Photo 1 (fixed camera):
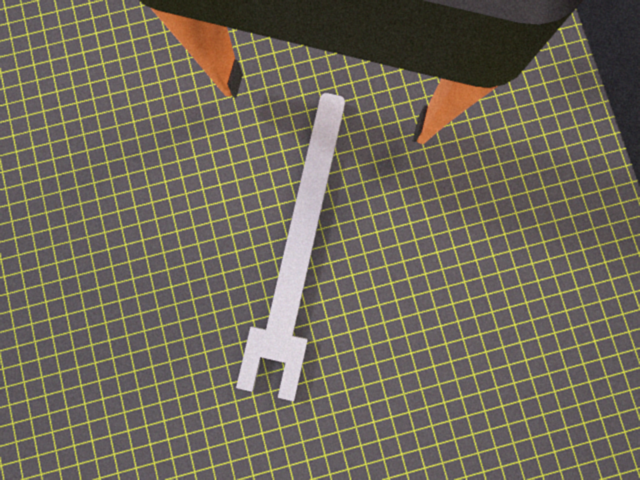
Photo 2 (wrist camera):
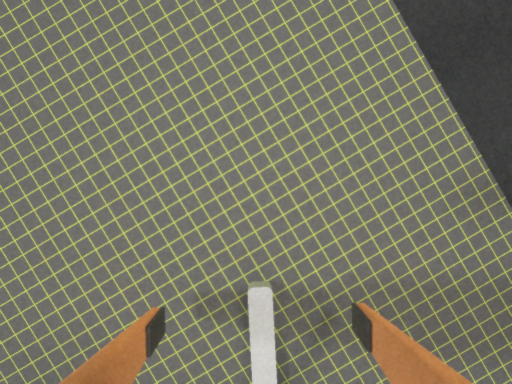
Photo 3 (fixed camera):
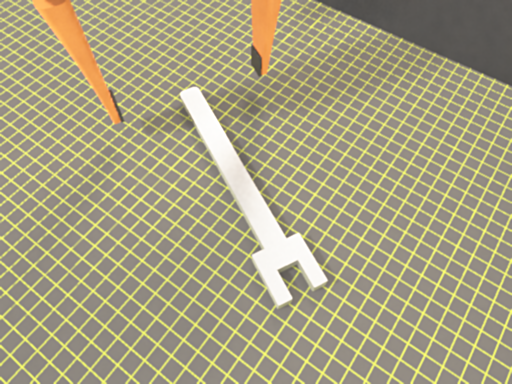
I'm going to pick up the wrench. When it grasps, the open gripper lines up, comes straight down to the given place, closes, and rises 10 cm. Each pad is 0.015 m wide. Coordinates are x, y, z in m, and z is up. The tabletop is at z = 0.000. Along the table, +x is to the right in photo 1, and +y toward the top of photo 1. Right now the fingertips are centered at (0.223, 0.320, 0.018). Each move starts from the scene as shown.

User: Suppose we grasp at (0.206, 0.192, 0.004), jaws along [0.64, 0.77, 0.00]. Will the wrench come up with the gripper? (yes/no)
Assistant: yes

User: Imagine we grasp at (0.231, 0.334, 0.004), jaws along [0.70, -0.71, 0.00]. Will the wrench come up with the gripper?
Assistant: No.

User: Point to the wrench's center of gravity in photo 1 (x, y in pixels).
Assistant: (297, 253)

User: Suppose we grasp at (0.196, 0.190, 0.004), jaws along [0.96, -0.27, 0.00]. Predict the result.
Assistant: It's held firmly, and lifts cleanly.

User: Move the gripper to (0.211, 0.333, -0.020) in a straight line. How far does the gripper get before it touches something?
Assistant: About 0.020 m

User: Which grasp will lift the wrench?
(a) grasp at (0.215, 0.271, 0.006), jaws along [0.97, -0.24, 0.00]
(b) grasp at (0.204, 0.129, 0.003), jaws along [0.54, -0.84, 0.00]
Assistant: (a)

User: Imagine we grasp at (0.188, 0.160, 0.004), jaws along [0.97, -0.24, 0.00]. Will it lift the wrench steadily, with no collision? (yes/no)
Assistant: yes

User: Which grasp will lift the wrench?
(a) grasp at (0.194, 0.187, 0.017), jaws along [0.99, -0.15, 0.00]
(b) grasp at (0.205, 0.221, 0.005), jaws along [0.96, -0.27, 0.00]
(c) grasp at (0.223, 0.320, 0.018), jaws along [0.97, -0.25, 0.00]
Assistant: (b)

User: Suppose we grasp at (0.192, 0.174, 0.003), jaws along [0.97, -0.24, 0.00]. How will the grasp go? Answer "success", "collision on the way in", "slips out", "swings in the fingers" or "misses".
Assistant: success
